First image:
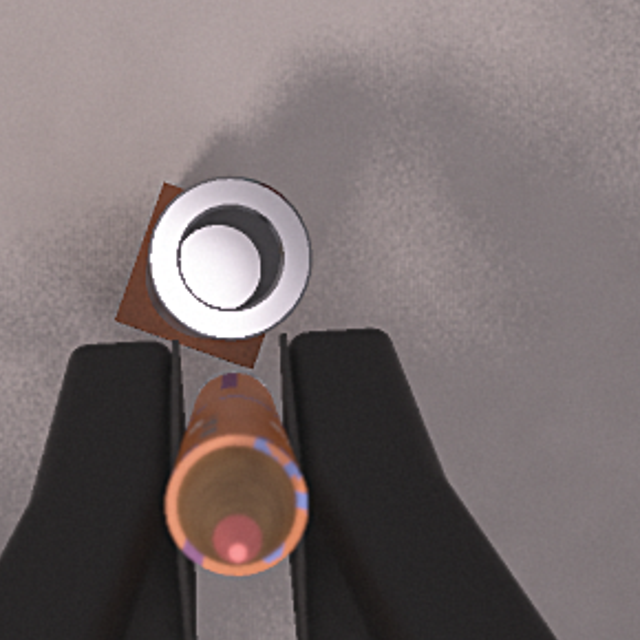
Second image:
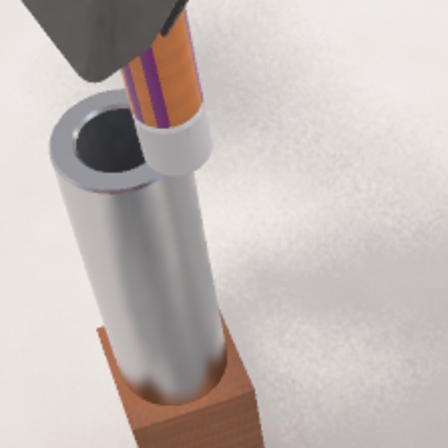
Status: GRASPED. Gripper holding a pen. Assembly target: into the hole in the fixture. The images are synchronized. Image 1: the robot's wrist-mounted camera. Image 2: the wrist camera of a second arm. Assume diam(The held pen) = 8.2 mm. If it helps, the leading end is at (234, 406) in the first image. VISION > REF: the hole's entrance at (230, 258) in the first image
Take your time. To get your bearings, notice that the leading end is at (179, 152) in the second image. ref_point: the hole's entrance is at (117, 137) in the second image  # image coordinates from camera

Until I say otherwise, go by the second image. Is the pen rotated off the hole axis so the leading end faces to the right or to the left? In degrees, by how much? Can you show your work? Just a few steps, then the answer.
Leading end at (179, 152)
10 mm back along its center line: (166, 99)
If it were straight, that would be at (168, 95)
The difference has a component of 3.4 px to the left
At about 8.94 px/mm, that's 3.4 / 8.94 = 0.4 mm
Its rear end leans asin(0.4 / 10) = 2° that way, so its leading end points to the right
Final answer: right, 2 deg

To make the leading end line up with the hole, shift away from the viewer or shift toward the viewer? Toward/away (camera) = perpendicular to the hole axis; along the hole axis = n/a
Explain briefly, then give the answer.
Leading end at (179, 152), hole at (117, 137)
Gap along the axis ≈ 11.5 mm
Pushed straight in, it lands at (190, 211)
Its miss has a component of 86.5 px toward the viewer
Scale that way ≈ 5.9 px/mm
Offset = 86.5 / 5.9 = 14.7 mm
Final answer: away

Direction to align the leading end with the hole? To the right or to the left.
left

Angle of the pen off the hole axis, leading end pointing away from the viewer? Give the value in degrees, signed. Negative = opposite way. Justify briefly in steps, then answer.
Leading end at (179, 152)
10 mm back along its center line: (166, 99)
If it were straight, that would be at (168, 95)
The difference has a component of 3.2 px toward the viewer
At about 6.49 px/mm, that's 3.2 / 6.49 = 0.5 mm
Its rear end leans asin(0.5 / 10) = 3° that way, so its leading end points away from the viewer
Final answer: 3
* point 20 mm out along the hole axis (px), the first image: (241, 249)
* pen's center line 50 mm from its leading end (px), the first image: (235, 452)
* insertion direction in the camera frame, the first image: [-0.04, 0.00, 1.00]
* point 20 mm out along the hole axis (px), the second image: (92, 29)
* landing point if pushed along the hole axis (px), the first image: (228, 402)
